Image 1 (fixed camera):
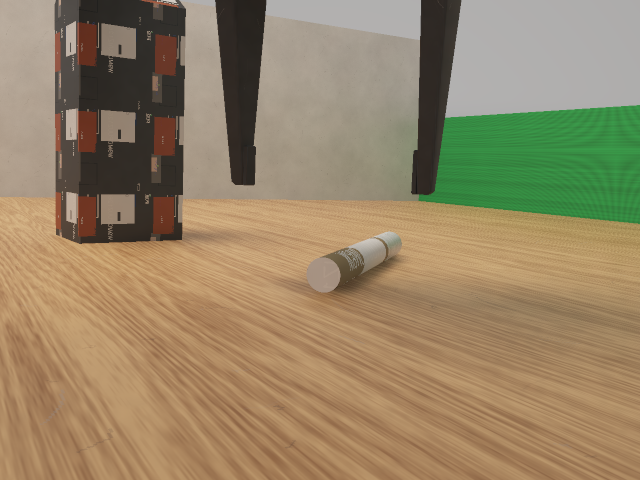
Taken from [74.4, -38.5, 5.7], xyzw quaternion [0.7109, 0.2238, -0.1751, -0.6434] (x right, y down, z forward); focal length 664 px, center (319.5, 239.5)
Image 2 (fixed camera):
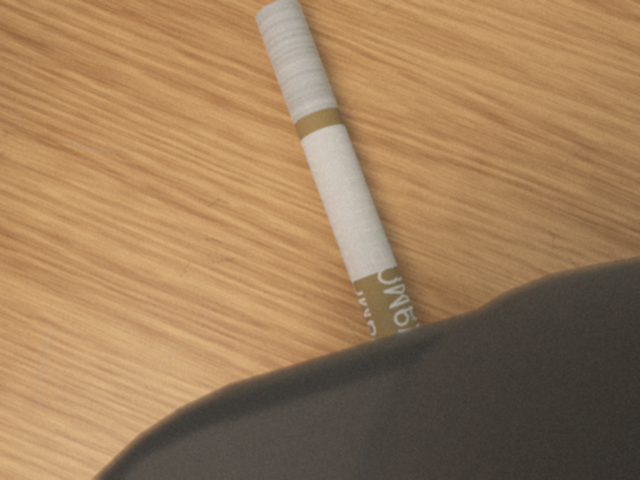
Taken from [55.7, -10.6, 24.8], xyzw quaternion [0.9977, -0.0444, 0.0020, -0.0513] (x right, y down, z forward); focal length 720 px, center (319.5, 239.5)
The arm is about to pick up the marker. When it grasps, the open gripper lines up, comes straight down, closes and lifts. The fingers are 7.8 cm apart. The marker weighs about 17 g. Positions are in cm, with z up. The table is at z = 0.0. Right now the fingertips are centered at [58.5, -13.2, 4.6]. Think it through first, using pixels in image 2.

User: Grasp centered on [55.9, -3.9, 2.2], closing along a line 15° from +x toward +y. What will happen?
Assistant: Open fingertips: [194, 145] and [422, 64]
Their height above the table: 2.2 cm
Way in: clear.
Between the pads: nothing. They close 0.5 cm short of it.
Answer: The fingers miss it, and close on air.
